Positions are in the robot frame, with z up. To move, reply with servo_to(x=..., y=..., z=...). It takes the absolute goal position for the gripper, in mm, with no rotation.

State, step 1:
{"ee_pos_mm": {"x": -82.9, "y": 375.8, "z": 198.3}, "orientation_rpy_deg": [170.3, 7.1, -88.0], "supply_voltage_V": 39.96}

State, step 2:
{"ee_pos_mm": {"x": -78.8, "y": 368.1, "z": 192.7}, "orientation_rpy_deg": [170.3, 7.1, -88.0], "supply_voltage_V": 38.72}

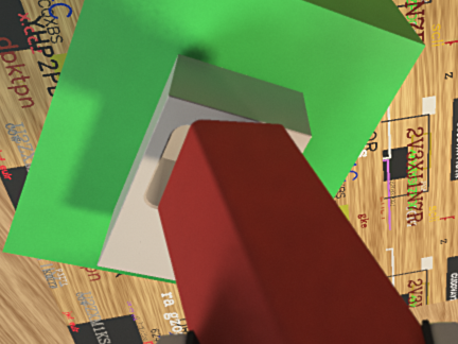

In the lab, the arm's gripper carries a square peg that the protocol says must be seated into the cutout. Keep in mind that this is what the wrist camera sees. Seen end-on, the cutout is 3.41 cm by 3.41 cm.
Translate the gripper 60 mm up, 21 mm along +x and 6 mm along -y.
servo_to(x=-57.8, y=362.1, z=252.7)
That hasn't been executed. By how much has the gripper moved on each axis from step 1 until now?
{"x": 4.1, "y": -7.7, "z": -5.6}
